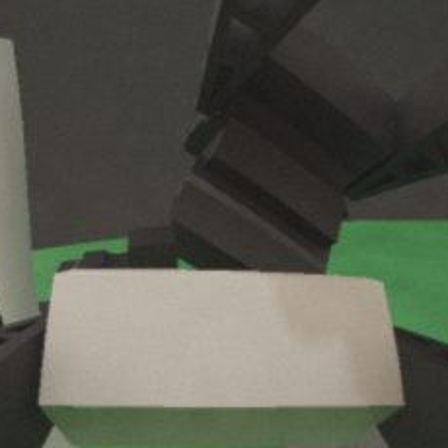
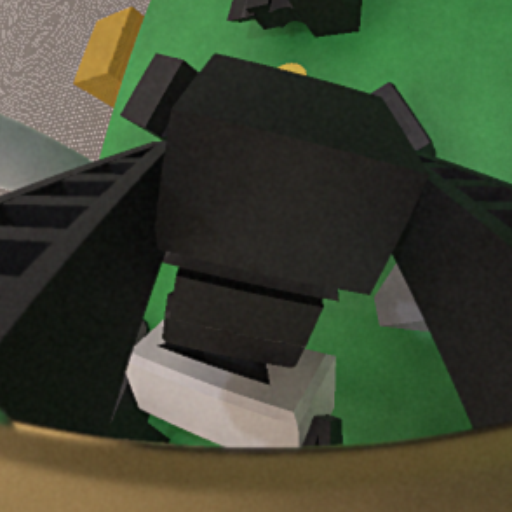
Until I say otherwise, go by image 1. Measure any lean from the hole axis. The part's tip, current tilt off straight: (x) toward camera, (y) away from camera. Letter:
x
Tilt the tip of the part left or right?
Right
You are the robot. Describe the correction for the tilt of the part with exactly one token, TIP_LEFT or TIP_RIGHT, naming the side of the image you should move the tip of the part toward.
TIP_RIGHT
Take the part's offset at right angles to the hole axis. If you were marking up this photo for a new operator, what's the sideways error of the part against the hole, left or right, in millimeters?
Right, 5.3 mm
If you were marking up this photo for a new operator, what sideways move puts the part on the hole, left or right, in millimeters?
Left, 5.3 mm
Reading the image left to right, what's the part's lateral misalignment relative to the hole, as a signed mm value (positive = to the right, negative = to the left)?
+5.3 mm
